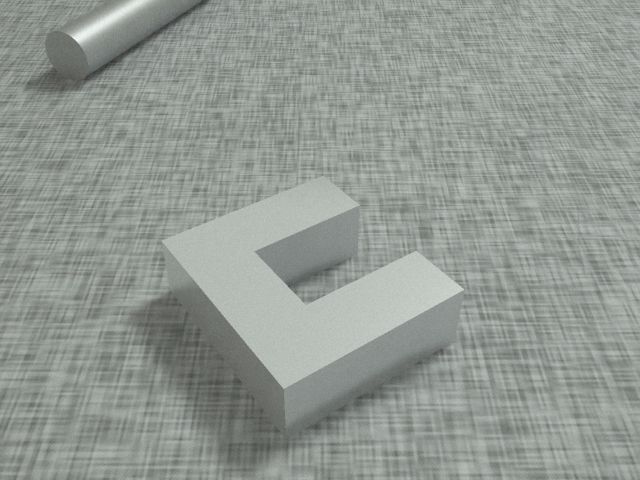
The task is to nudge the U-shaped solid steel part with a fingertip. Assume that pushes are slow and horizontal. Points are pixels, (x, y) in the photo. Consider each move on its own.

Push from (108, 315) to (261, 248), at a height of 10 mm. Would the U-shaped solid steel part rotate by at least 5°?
Yes.

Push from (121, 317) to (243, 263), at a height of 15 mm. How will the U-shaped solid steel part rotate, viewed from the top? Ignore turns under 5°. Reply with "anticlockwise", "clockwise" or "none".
clockwise

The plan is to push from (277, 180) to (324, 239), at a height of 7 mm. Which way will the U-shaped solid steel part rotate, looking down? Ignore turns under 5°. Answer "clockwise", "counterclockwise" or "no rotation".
clockwise

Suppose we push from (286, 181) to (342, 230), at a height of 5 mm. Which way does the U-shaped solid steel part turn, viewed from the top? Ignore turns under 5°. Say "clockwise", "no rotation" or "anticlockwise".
clockwise

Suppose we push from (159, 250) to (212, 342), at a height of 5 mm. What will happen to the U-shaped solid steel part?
It slides, and turns counterclockwise by about 30° (seen from above).
